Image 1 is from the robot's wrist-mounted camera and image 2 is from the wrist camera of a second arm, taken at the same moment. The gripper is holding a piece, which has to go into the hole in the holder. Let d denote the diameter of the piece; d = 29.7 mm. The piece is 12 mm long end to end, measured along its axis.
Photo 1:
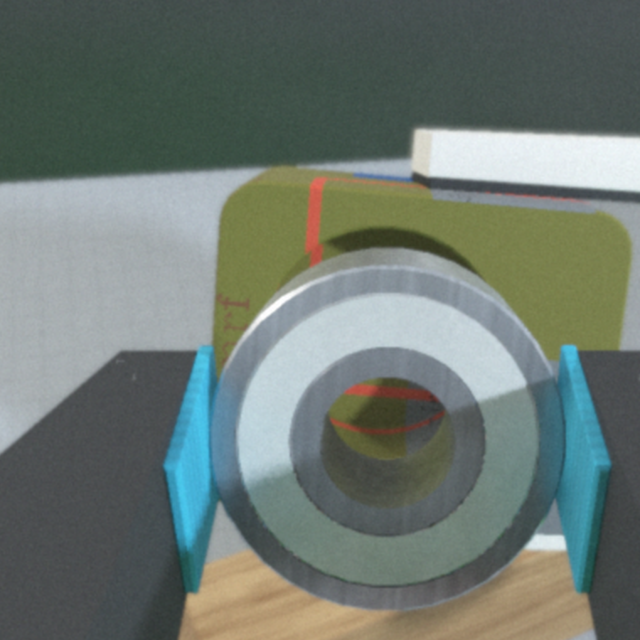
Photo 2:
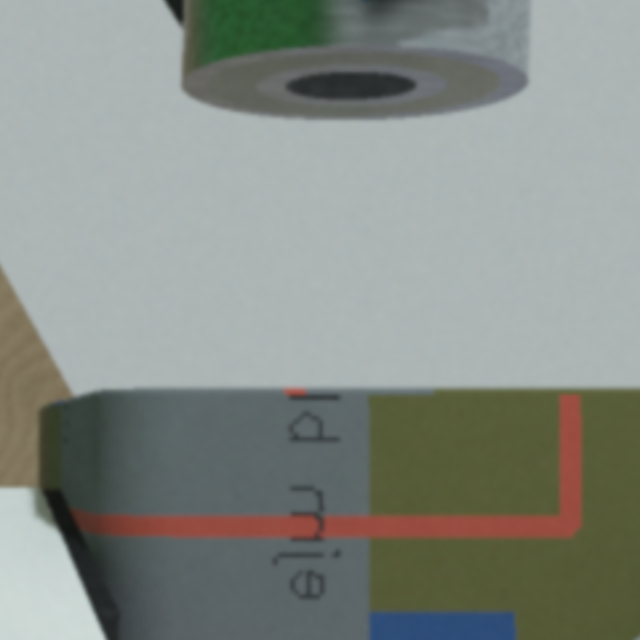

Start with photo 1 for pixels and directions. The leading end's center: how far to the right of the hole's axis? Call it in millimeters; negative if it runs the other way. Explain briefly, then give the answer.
Leading end at (386, 402), hole at (381, 346)
Gap along the axis ≈ 27.9 mm
Pushed straight in, it lands at (385, 328)
Its miss has a component of 4.4 px to the right
Scale that way ≈ 7.95 px/mm
Offset = 4.4 / 7.95 = 0.6 mm
So: +0.6
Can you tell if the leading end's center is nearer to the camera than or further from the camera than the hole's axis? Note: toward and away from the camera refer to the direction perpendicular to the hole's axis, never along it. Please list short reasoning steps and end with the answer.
Photo 1: leading end at (386, 402), hole at (381, 346)
Photo 2: leading end at (350, 86), hole at (323, 400)
Let g be the gap along the axis, d the offset away from photo 1's camera, and s the offset to the right in photo 1
s ≈ 0.6 mm
In photo 1 it looks 5.3 mm out along the axis: 0.27 g + 0.96 d - 0.01 s = 5.3
In photo 2 it looks 27.8 mm out along the axis: 1.0 g + 0.01 d + 0.03 s = 27.8
Solving: g = 27.8 mm, d = -2.3 mm
So: Nearer
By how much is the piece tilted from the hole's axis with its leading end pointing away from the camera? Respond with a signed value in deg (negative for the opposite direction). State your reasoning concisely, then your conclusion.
If it were straight, the piece would be seen about 19° from end-on
It's seen about 16° from end-on
Its rear end leans 19 - 16 = 3° nearer to the camera, so its leading end points further from the camera
So: +3
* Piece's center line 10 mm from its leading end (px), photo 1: (387, 436)
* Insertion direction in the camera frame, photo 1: [-0.01, -0.17, 0.99]
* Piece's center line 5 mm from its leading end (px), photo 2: (352, 30)
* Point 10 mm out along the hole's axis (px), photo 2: (323, 287)
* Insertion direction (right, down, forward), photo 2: [0.00, 1.00, -0.01]
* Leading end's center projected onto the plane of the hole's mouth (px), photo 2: (351, 400)
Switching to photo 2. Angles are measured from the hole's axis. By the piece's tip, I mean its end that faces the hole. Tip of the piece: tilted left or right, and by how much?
Left by 3°
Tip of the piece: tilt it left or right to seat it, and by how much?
Right by 3°
